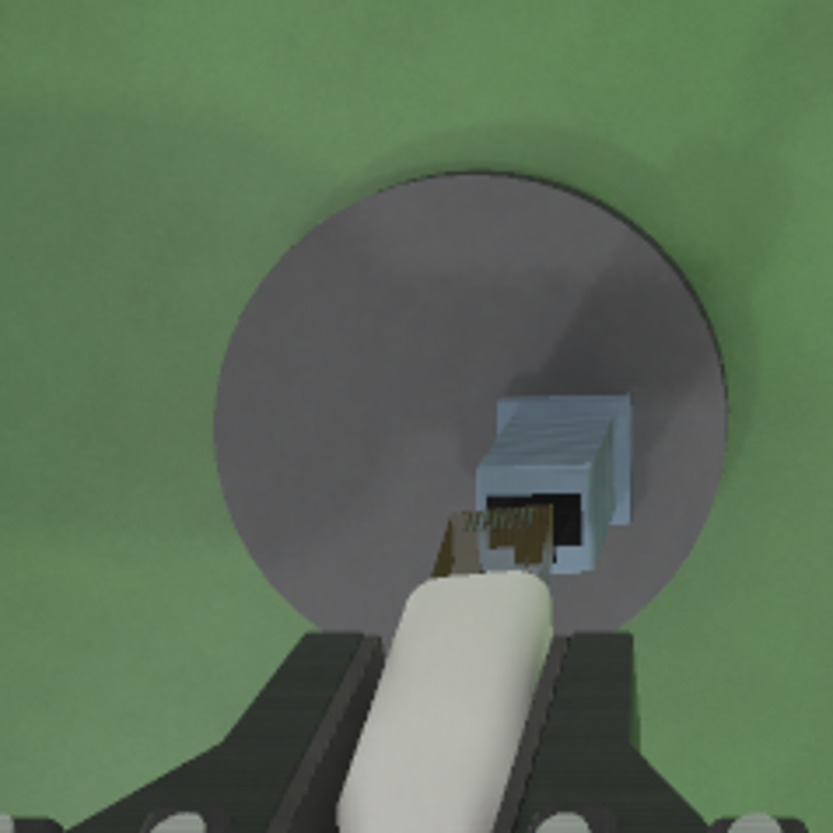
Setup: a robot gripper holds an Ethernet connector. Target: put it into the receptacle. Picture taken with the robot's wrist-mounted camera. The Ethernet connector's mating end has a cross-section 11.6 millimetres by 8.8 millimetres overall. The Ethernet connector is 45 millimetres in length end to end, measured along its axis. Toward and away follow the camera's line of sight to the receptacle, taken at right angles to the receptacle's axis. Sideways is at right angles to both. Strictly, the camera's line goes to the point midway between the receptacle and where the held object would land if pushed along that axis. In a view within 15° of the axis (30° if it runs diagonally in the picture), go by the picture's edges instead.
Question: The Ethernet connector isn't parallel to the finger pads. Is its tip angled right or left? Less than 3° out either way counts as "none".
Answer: left

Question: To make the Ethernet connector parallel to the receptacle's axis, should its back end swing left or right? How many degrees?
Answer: left, 10°

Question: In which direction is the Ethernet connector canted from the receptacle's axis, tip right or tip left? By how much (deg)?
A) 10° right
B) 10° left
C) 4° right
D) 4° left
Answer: B

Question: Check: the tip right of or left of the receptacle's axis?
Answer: left

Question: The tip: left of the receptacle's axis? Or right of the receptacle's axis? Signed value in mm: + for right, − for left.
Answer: -2.8

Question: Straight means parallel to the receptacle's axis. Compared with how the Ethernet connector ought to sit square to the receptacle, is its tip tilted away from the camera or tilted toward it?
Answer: Toward it

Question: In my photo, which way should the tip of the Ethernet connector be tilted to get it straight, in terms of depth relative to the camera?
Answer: Away from the camera
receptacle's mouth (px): [534, 520]
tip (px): [503, 531]
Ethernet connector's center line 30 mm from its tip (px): [452, 743]
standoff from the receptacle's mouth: 6.3 mm
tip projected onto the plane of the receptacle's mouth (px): [517, 506]
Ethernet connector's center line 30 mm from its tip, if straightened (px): [412, 696]
